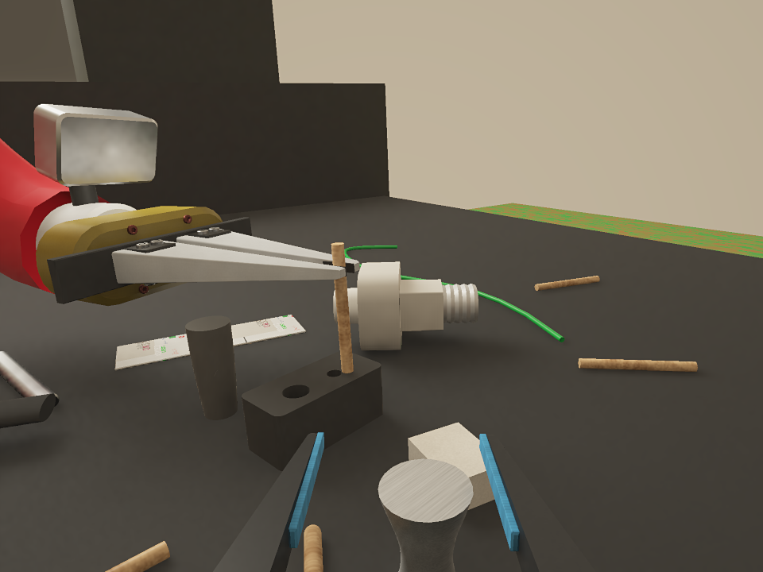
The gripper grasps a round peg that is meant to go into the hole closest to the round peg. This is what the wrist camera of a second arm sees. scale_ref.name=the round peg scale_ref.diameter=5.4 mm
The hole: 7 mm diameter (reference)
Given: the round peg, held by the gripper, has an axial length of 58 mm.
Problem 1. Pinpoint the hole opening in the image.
[334, 373]
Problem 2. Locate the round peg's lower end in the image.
[347, 370]
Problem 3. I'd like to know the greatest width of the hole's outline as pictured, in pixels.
15
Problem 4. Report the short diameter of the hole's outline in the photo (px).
7
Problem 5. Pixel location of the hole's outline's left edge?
[326, 374]
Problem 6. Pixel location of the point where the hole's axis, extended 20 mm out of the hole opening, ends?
[331, 332]
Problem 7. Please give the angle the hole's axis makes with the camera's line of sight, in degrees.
64
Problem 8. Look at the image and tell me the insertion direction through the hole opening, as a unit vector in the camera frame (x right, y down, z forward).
[0.04, 0.96, 0.29]
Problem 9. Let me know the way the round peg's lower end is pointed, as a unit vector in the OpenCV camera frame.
[0.05, 0.96, 0.27]
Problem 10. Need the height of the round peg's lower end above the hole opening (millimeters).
1
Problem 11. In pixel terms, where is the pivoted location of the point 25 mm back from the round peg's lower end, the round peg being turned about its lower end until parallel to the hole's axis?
[344, 318]
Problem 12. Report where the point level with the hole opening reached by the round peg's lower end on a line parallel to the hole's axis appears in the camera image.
[347, 372]
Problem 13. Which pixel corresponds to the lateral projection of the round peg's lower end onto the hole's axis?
[334, 371]
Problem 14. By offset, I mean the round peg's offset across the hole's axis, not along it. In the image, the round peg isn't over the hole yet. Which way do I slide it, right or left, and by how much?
Left, 6 mm
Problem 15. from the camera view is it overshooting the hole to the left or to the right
to the right
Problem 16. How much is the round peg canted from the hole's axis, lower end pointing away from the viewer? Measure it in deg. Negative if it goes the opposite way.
-1
